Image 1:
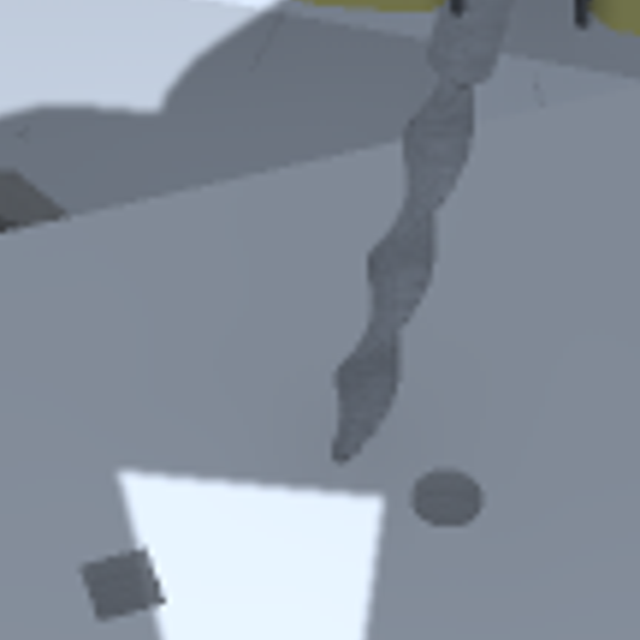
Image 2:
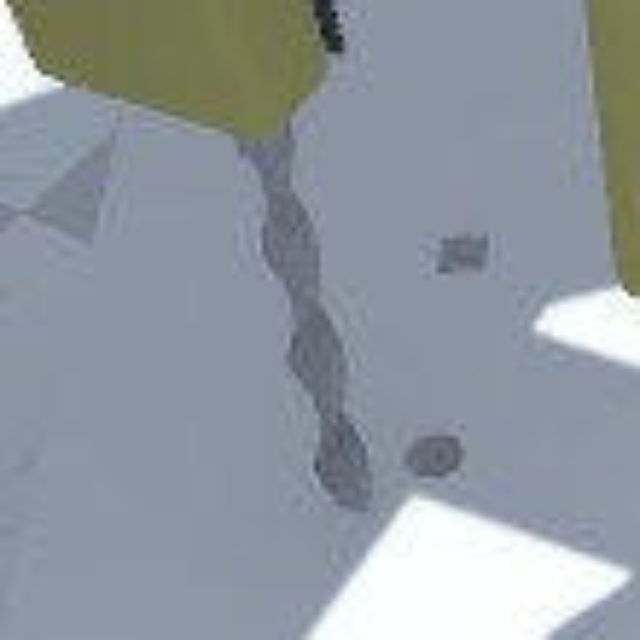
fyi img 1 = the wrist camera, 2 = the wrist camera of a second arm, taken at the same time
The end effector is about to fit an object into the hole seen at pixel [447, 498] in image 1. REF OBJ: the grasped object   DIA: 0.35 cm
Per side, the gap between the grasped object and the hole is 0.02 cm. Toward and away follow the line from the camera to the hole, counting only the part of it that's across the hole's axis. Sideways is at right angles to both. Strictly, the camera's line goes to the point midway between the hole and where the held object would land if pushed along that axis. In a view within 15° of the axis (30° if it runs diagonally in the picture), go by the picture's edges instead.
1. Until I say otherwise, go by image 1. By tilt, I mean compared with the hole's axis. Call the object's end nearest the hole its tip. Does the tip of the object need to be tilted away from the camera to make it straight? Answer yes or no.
yes
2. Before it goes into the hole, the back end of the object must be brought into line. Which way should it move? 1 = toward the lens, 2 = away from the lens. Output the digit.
1
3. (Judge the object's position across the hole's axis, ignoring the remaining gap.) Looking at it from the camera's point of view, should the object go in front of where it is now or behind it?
front
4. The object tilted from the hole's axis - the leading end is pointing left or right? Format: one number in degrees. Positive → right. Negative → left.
-10
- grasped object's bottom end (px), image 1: (348, 442)
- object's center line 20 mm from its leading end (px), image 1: (425, 178)
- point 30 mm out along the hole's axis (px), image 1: (476, 108)
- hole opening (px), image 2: (434, 455)
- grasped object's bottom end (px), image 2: (350, 501)
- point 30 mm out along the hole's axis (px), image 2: (344, 130)
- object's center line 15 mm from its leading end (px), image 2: (306, 316)
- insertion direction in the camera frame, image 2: [0.02, 0.65, 0.76]
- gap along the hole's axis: 0 mm
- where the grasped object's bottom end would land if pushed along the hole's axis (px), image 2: (352, 505)
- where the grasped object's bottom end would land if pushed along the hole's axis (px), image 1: (347, 447)
